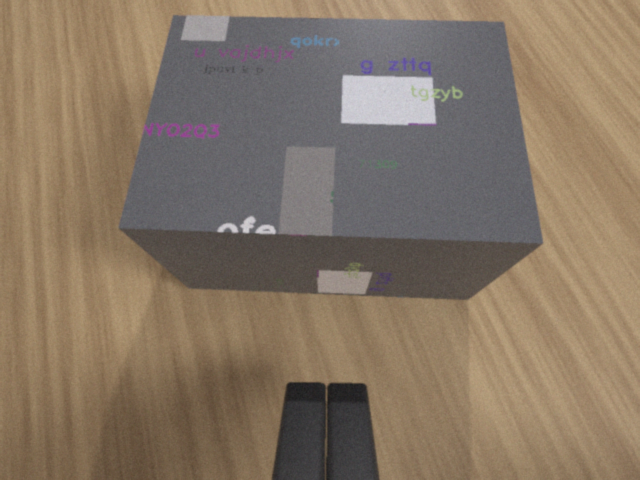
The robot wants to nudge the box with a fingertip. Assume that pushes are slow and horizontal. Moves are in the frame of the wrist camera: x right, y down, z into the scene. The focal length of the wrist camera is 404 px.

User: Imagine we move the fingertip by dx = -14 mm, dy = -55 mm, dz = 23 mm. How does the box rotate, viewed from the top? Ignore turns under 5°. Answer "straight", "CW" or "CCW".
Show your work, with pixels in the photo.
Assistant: The push goes from (326, 395) to (289, 230).
In the photo, it goes mostly up.
The center of mass is at (331, 168).
The push's line passes left of the center of mass.
Pushing up, left of the center of mass, turns it clockwise.
Answer: CW
